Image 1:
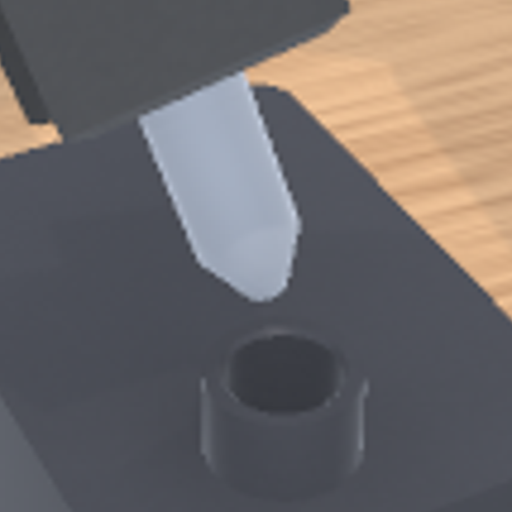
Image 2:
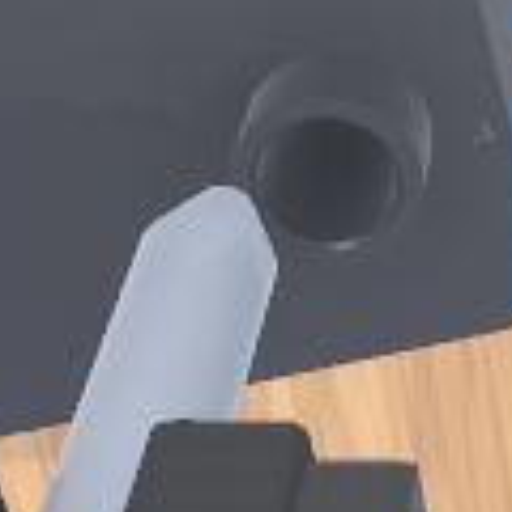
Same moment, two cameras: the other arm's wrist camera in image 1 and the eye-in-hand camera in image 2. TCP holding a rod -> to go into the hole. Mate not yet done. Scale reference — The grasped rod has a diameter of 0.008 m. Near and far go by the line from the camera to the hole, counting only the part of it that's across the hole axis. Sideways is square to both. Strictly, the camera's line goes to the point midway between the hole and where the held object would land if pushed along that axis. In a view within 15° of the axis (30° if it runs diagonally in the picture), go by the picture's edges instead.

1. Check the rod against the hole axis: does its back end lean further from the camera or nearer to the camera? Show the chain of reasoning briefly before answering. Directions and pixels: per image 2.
Leading end at (226, 205)
10 mm back along its center line: (187, 322)
If it were straight, that would be at (199, 282)
The difference has a component of 45.0 px further from the camera
At about 15.33 px/mm, that's 45.0 / 15.33 = 2.9 mm
Its back end leans asin(2.9 / 10) = 17° that way, so its leading end points nearer to the camera
Answer: further

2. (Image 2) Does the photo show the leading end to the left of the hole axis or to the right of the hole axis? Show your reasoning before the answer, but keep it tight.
Leading end at (226, 205), hole at (326, 184)
Gap along the axis ≈ 3.5 mm
Pushed straight in, it lands at (234, 181)
Its miss has a component of 89.2 px to the left
Scale that way ≈ 16.29 px/mm
Offset = 89.2 / 16.29 = 5.5 mm
Answer: left

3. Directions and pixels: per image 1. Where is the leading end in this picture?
(266, 286)

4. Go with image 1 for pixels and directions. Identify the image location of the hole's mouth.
(283, 369)

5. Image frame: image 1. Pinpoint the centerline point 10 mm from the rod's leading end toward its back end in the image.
(225, 182)

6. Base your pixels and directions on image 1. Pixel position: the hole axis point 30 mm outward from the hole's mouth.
(284, 17)

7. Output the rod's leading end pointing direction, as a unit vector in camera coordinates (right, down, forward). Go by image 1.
[0.33, 0.73, 0.60]

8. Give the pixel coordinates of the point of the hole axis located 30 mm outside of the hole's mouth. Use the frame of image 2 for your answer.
(262, 446)

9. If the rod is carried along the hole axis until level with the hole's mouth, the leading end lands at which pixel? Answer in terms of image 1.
(266, 321)
